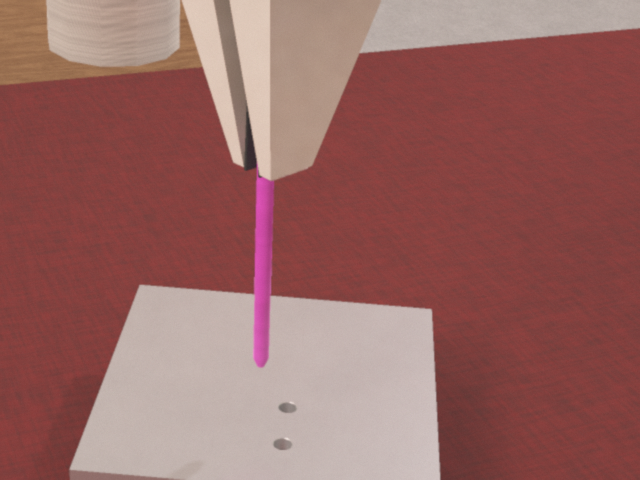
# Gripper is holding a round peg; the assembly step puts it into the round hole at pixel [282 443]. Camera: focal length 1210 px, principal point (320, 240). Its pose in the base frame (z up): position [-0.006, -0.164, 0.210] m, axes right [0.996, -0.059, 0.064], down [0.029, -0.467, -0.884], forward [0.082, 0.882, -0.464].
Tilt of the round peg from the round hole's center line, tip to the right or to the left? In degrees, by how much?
Right, 1°
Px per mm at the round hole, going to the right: 3.8
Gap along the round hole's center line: 20 mm
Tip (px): (260, 365)
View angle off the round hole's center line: 53°

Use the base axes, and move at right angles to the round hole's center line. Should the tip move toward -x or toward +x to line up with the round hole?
+x

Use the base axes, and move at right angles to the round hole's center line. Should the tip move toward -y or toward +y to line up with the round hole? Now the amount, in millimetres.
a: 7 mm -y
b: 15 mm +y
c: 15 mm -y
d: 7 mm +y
a
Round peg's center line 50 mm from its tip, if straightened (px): (269, 192)

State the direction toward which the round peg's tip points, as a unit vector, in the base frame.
[0.02, 0.03, -1.00]

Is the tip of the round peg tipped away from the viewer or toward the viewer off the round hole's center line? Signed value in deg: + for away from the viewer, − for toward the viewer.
2
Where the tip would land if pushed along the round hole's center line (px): (257, 426)

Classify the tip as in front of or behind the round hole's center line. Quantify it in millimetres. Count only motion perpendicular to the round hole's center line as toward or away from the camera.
Behind, 7 mm
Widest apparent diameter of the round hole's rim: 19 px
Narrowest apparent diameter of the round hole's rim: 12 px
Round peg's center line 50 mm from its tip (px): (265, 194)
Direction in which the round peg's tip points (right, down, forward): [-0.04, 0.87, 0.49]

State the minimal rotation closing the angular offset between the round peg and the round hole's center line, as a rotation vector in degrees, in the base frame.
[-2, 1, 0]
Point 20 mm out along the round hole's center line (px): (286, 380)

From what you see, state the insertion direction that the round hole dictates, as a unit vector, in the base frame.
[0.00, 0.00, -1.00]
